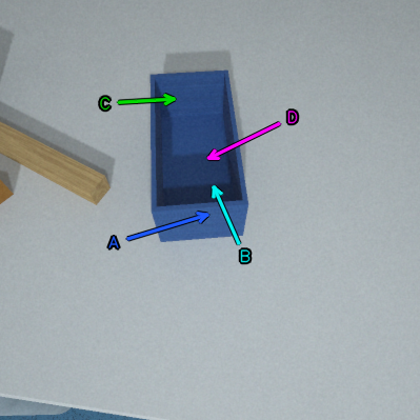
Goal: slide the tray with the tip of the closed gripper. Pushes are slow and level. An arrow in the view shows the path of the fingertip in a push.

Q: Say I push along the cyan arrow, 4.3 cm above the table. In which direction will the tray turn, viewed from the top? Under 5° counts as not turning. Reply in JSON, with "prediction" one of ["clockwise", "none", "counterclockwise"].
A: {"prediction": "none"}
